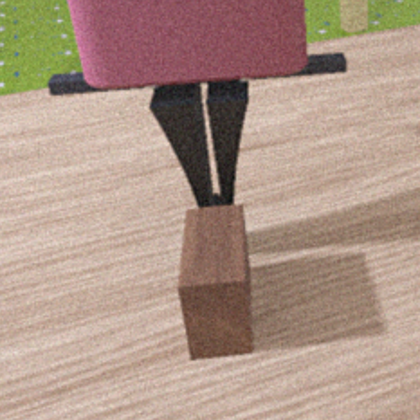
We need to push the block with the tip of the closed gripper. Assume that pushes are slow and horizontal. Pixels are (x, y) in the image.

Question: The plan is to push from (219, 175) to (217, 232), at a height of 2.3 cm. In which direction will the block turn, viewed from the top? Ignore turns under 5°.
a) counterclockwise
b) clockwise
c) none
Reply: c
